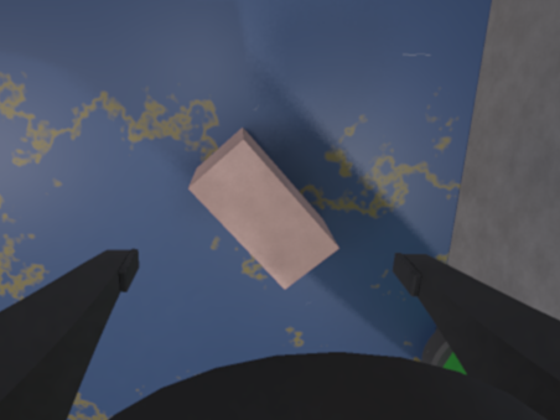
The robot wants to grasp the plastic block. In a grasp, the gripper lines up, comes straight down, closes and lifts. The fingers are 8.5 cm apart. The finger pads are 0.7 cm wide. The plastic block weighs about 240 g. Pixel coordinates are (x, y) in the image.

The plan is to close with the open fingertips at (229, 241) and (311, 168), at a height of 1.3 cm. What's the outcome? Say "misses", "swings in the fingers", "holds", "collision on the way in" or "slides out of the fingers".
holds
